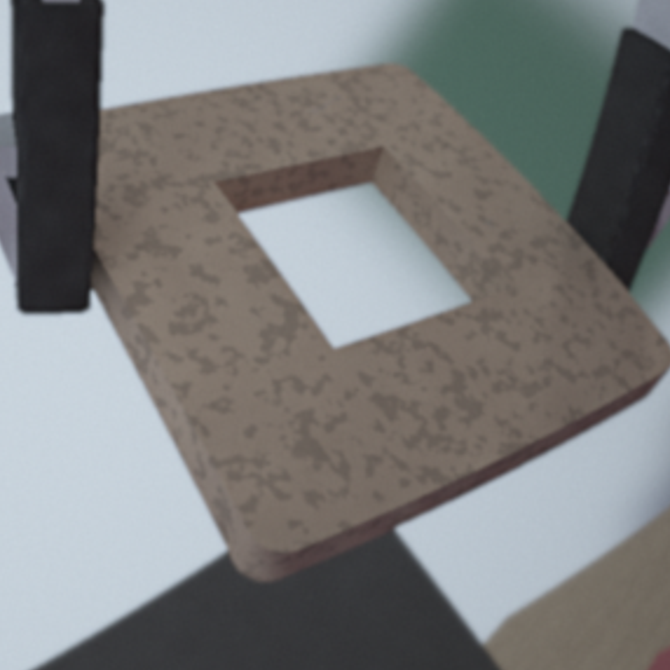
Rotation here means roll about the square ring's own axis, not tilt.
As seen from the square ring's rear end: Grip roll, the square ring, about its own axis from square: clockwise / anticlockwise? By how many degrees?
Anticlockwise, 15°
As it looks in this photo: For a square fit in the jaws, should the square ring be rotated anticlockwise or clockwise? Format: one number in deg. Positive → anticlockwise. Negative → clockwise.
-15
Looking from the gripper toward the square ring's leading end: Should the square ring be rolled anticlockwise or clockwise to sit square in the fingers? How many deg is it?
Clockwise, 15°
